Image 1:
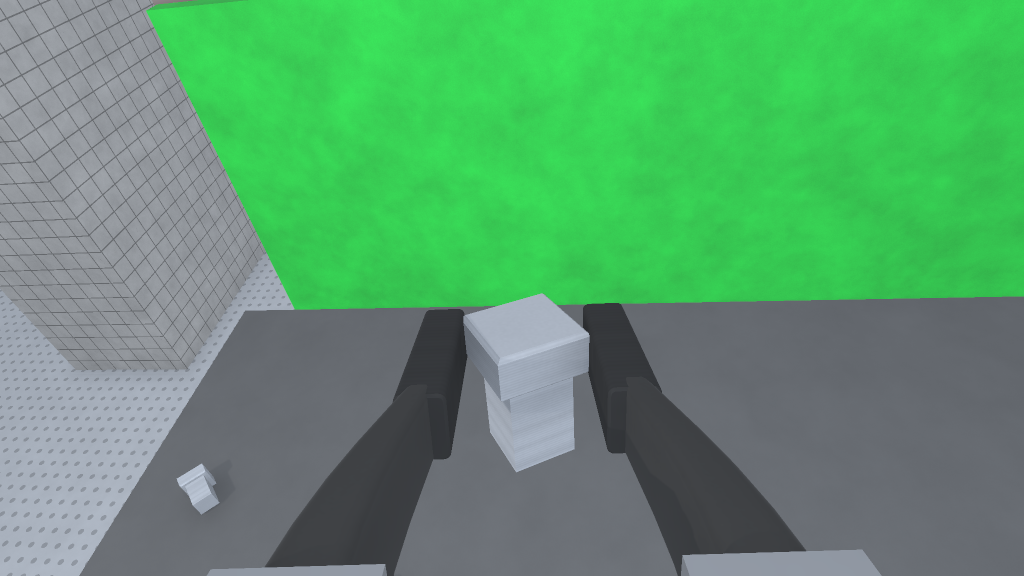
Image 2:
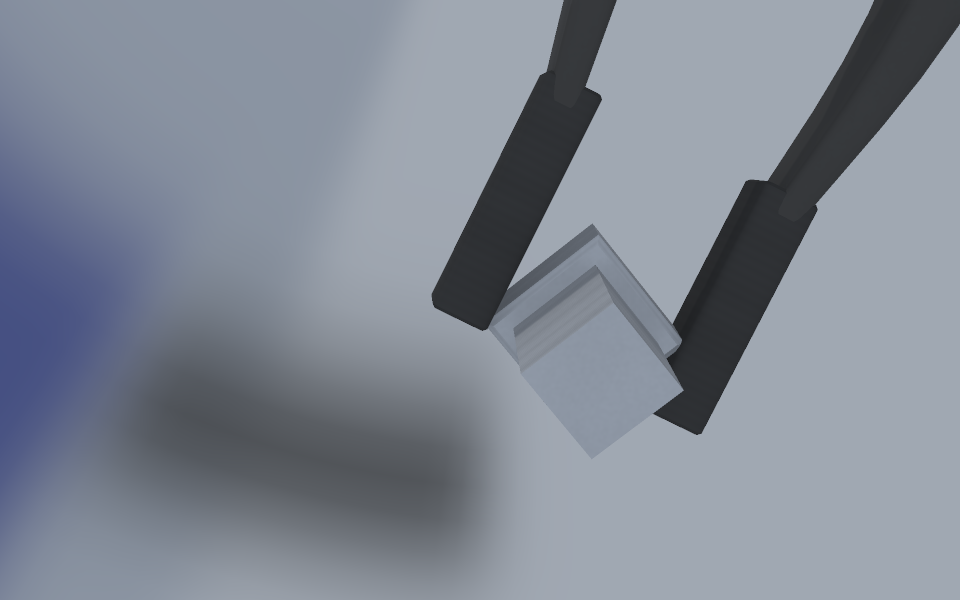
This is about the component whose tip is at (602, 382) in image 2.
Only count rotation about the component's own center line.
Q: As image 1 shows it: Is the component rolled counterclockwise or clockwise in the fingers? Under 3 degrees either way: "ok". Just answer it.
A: counterclockwise
